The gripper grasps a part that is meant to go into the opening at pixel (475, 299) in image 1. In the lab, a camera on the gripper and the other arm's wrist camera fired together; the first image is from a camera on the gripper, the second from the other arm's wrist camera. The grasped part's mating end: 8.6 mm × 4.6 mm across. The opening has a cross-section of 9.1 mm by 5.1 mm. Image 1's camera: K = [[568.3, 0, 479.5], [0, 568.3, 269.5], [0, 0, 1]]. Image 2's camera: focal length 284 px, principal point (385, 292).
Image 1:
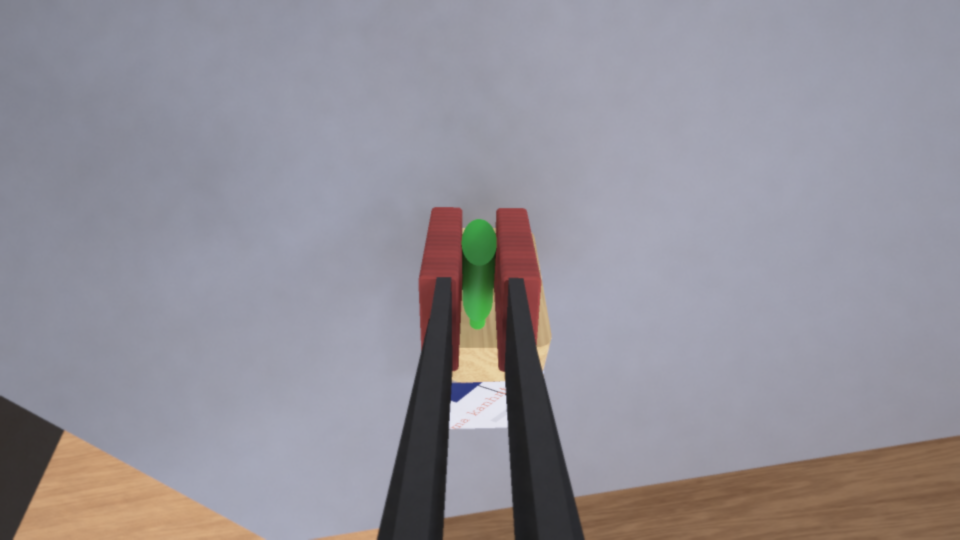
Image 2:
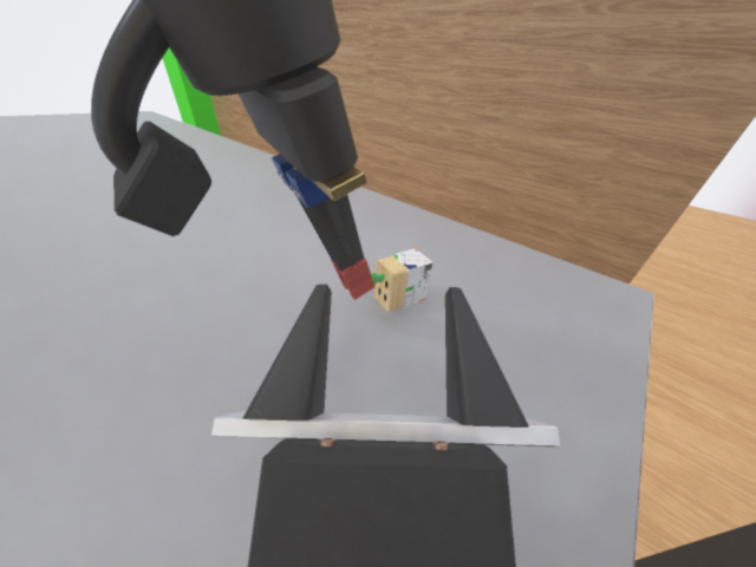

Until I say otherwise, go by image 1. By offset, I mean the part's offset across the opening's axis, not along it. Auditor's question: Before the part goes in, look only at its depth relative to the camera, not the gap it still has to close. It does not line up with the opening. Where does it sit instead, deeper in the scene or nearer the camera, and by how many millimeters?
Nearer the camera, 11 mm
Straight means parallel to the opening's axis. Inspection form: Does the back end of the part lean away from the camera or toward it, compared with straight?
The back end leans 9° toward the camera.
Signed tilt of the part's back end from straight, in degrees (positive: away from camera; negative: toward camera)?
-9°
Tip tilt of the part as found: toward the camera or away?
As found, the tip is tilted 9° away from the camera.
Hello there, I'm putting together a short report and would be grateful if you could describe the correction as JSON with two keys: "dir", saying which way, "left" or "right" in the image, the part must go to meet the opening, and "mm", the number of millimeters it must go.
{"dir": "left", "mm": 1}
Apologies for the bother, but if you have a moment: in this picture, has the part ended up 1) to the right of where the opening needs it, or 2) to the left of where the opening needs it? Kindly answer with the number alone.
1
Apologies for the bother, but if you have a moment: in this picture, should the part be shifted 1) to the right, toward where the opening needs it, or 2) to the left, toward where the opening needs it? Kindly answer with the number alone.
2
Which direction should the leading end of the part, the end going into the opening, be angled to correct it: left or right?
left
